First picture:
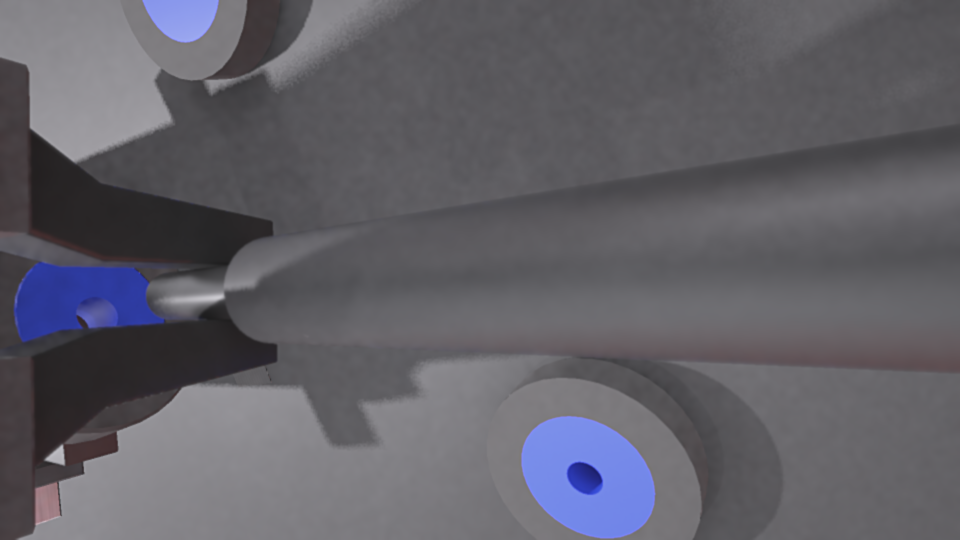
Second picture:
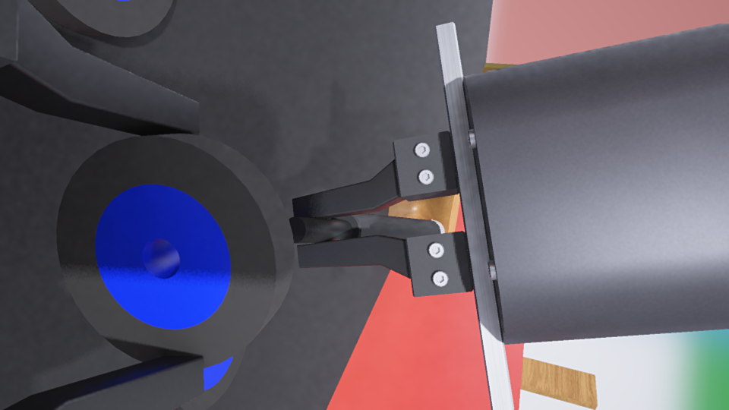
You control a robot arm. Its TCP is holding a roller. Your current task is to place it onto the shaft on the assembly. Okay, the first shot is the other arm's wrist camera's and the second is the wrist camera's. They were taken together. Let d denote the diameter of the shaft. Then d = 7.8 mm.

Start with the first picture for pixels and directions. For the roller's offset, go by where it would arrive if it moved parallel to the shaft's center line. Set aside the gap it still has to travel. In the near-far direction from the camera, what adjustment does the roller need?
Move it nearer the camera.
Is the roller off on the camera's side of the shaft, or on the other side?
the other side
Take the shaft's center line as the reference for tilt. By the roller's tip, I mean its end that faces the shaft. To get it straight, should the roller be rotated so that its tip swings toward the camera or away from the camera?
Toward the camera
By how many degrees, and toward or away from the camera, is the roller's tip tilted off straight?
12 degrees, away from the camera.
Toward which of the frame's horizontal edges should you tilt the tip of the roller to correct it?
Toward the bottom edge
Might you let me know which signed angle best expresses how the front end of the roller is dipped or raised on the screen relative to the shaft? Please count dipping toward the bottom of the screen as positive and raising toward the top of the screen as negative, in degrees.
-17°
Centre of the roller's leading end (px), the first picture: [97, 315]
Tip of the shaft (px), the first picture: [171, 295]
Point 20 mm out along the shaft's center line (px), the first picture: [123, 298]
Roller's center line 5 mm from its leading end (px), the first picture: [84, 323]
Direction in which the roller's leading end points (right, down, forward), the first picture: [0.84, -0.34, -0.42]
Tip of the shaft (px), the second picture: [294, 230]
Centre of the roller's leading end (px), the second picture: [191, 243]
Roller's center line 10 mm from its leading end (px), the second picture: [162, 258]
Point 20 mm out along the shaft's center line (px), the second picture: [248, 229]
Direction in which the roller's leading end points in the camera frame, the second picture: [0.20, -0.19, 0.96]
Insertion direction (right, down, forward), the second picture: [0.44, 0.07, 0.90]
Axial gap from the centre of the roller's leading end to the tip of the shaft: 37 mm
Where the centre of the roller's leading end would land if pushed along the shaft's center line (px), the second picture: [291, 241]
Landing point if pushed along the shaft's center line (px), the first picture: [180, 314]
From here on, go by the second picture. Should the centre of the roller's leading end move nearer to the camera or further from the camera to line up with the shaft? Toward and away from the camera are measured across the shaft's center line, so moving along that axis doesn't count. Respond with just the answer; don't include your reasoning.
Nearer
